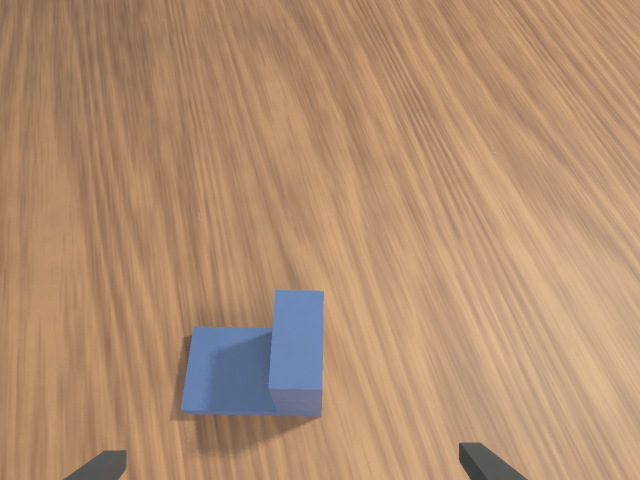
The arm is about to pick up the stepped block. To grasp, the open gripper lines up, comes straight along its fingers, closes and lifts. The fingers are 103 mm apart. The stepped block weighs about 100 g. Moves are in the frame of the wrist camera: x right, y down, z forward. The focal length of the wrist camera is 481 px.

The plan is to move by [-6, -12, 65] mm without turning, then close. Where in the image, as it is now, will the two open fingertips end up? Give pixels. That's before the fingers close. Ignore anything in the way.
[173, 363] and [404, 359]

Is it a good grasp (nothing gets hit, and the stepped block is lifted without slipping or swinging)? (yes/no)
no

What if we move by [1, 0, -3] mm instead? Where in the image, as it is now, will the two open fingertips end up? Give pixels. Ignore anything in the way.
[124, 463] and [464, 455]

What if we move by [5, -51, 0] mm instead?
[141, 293] and [474, 288]

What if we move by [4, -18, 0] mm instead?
[140, 398] and [472, 391]

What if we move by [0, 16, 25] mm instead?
[154, 471] and [439, 465]

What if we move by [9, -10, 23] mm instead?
[178, 400] and [466, 394]

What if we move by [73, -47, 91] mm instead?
[347, 280] and [553, 276]

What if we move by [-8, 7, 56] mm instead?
[161, 415] and [403, 410]

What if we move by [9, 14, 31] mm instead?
[183, 456] and [457, 450]
